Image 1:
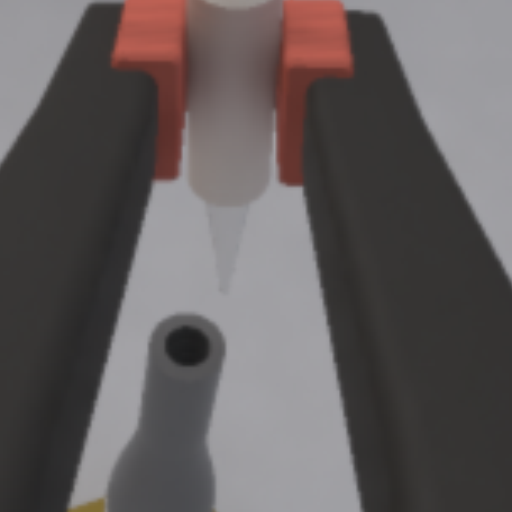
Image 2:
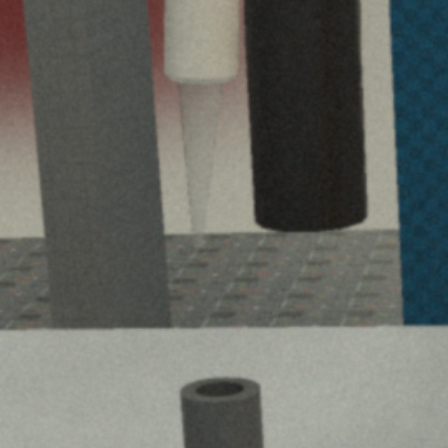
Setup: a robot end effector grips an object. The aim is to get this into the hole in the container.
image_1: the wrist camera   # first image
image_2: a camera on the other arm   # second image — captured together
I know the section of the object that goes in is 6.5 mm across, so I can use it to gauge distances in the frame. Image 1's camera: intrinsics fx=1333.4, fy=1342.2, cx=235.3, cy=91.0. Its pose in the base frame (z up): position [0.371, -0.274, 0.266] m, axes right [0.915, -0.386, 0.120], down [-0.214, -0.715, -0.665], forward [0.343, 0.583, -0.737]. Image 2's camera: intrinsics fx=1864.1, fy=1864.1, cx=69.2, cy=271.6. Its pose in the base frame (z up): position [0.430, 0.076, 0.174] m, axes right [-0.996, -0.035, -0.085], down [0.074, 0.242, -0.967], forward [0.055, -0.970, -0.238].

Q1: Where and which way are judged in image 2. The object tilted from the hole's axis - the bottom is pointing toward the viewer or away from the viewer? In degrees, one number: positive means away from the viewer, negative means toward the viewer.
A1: 2

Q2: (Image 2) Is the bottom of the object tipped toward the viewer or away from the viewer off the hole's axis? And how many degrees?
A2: away, 2°

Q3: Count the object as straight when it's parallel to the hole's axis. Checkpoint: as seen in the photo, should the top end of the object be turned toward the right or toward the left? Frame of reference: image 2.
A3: left

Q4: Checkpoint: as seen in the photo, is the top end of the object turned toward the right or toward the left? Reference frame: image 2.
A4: right

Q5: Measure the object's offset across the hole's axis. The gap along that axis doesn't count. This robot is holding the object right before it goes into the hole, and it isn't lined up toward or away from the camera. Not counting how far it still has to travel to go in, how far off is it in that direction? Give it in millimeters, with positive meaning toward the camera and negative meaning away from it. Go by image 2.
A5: -4.3 mm

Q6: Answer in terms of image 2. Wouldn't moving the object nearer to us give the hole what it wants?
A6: Yes
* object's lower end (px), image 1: (224, 290)
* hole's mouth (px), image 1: (187, 346)
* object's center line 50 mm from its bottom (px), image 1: (234, 32)
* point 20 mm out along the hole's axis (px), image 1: (201, 270)
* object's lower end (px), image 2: (197, 245)
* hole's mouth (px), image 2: (220, 389)
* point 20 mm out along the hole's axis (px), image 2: (210, 255)
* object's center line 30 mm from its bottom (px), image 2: (201, 38)
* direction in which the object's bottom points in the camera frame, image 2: [0.00, 0.96, 0.28]
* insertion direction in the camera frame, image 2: [0.09, 0.97, 0.24]
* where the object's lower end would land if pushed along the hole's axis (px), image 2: (207, 381)
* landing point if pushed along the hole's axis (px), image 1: (208, 367)
